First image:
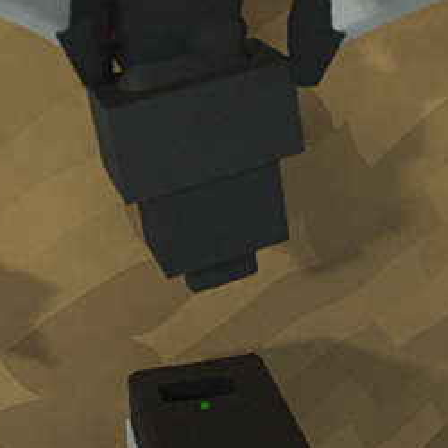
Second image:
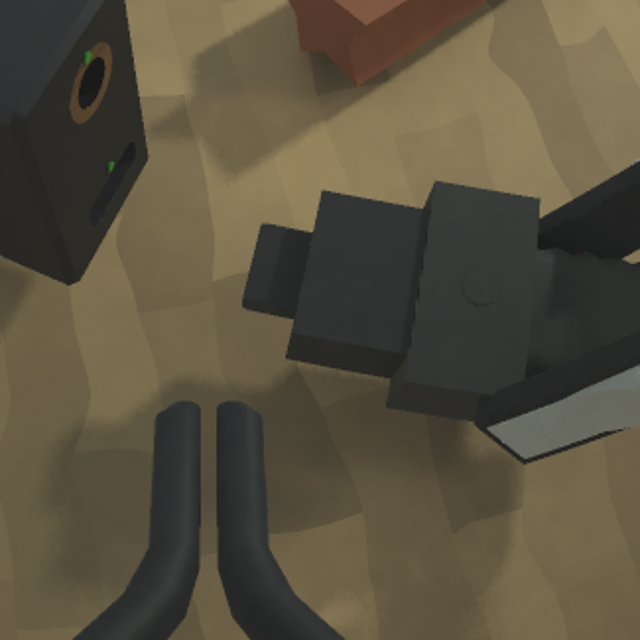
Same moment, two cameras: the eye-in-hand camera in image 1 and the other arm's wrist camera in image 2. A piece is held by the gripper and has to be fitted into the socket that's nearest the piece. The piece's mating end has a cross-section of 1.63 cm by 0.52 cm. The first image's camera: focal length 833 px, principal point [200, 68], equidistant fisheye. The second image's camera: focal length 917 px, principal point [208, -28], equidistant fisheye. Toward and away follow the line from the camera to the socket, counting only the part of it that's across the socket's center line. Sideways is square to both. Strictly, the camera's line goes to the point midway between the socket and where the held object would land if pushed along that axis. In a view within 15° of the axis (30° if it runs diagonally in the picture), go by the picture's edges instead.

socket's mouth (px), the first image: [197, 388]
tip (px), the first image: [222, 278]
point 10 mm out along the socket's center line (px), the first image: [197, 356]
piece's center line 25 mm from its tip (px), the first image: [205, 180]
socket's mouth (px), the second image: [113, 184]
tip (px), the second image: [251, 265]
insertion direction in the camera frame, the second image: [-0.92, -0.26, 0.30]
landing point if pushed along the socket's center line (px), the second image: [100, 208]
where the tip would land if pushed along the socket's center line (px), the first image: [219, 383]
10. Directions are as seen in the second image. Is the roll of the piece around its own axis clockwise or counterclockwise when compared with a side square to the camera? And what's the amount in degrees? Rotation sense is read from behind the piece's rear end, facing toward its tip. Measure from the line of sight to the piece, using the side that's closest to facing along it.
21 degrees clockwise
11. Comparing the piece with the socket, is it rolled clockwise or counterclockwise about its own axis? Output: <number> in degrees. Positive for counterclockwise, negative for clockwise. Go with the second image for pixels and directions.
4
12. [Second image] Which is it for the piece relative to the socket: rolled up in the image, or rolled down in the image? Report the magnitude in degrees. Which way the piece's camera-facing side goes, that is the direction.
4 degrees down
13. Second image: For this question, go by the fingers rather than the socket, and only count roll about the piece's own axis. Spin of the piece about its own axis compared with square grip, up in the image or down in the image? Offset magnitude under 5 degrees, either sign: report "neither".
down
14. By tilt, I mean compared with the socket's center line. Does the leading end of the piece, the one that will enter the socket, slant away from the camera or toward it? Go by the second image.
toward
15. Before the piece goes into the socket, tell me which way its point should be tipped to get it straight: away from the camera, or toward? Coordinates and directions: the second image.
Away
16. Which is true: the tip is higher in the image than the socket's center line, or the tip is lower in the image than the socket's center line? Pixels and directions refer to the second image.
lower
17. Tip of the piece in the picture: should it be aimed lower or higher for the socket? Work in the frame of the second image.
higher
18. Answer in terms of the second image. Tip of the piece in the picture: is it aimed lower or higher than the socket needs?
lower
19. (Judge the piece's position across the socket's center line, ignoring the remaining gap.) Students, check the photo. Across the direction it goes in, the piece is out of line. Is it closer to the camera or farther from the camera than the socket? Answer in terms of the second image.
Closer
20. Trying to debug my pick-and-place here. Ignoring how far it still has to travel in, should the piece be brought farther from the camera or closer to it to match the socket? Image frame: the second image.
Farther
